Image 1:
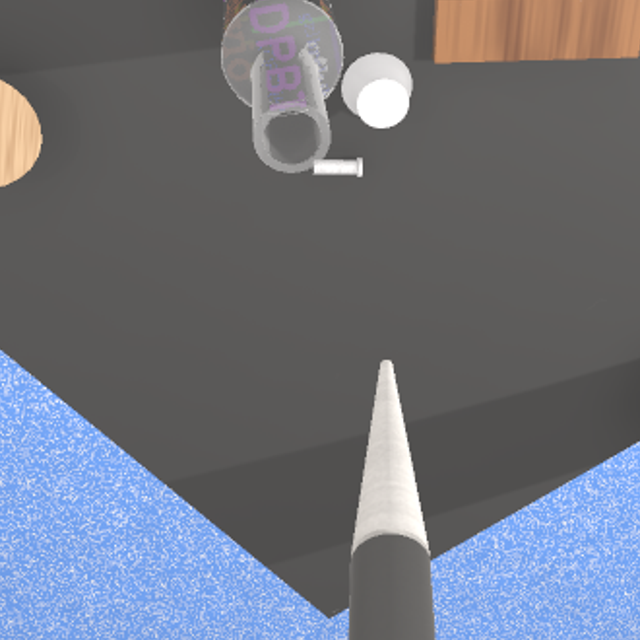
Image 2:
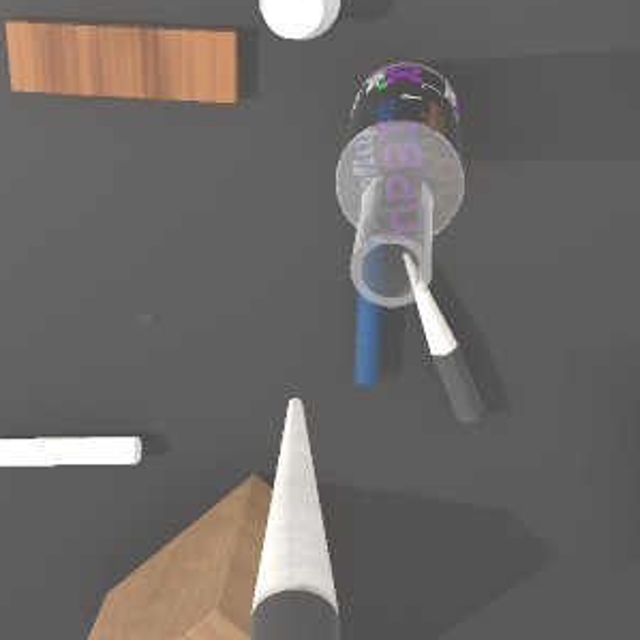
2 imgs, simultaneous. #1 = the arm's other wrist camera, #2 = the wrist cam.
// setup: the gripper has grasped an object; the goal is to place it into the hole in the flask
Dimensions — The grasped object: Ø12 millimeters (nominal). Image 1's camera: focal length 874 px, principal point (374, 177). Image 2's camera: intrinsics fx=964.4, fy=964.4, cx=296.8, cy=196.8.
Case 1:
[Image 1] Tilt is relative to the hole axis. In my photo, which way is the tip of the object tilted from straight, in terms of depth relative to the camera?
Away from the camera
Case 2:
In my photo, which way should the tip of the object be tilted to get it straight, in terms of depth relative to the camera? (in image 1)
Toward the camera
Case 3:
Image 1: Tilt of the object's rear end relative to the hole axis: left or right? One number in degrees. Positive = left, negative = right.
7.1
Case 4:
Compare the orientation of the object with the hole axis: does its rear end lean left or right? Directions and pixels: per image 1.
Left
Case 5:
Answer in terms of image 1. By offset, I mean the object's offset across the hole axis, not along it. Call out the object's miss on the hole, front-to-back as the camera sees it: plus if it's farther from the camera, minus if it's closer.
+14 mm
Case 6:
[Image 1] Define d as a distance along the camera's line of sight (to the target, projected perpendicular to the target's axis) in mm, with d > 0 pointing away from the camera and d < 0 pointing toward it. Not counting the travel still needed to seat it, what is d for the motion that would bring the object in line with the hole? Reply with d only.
-14
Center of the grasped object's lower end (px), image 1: (386, 364)
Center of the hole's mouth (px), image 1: (292, 138)
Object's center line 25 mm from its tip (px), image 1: (388, 453)
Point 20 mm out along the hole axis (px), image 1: (296, 171)
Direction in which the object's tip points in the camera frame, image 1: [0.00, -0.42, 0.91]
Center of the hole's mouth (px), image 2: (390, 270)
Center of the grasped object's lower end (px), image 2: (295, 403)
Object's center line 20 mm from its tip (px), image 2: (295, 478)
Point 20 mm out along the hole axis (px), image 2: (387, 306)
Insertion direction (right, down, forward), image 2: [0.13, -0.37, 0.92]
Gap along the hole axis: 83 mm
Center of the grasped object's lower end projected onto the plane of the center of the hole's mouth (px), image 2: (337, 224)
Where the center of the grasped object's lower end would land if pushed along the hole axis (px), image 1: (344, 175)
